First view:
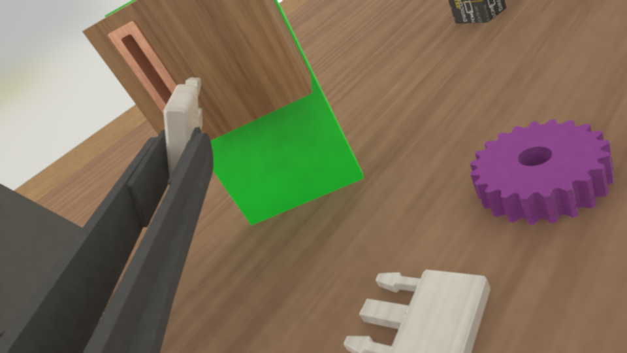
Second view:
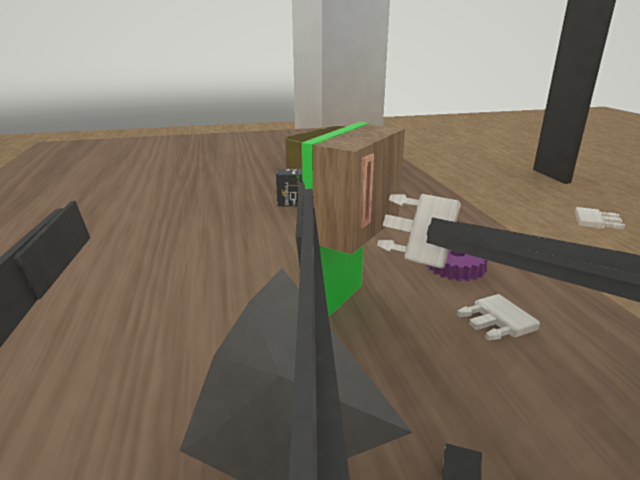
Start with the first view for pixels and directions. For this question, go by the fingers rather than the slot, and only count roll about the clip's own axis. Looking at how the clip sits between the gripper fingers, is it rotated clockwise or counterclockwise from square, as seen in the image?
Clockwise
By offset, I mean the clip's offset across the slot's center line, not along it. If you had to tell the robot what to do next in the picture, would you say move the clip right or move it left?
I'd say move it left.
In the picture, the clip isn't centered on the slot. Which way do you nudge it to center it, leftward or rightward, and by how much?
Leftward, 16.7 mm
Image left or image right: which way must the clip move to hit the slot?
Image left
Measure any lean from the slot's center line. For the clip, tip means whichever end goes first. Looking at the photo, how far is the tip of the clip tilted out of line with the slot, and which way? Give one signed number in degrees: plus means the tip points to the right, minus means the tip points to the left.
-2°
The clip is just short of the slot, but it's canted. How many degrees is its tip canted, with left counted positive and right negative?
+2°
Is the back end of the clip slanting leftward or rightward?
It slants rightward.
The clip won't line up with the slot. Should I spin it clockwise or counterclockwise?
Spin it 30° counterclockwise.
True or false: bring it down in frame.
False
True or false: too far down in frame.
True
